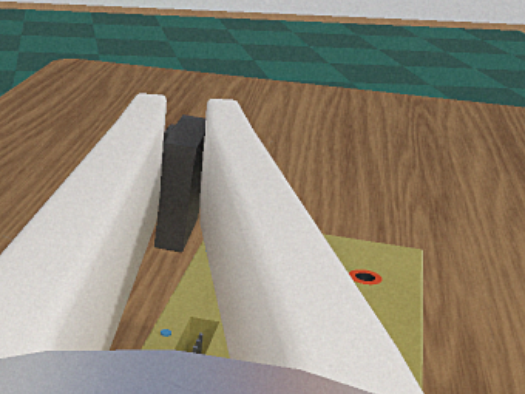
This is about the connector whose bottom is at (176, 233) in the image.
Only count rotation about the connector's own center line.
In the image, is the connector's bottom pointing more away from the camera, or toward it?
away
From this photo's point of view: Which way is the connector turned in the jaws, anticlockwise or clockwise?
clockwise
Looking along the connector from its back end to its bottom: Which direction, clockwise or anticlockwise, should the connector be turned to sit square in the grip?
anticlockwise
